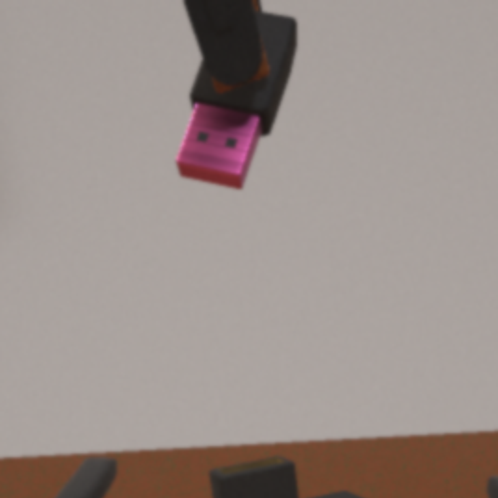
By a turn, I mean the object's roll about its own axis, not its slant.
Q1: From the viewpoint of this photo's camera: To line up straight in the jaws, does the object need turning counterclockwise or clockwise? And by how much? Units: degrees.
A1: Clockwise, 12°
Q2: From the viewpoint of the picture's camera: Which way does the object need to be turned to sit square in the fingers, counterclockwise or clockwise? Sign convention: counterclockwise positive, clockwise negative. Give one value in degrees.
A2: -12
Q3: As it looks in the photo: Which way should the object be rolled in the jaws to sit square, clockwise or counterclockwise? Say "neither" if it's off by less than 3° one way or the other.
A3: Clockwise
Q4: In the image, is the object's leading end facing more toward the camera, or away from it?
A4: Toward
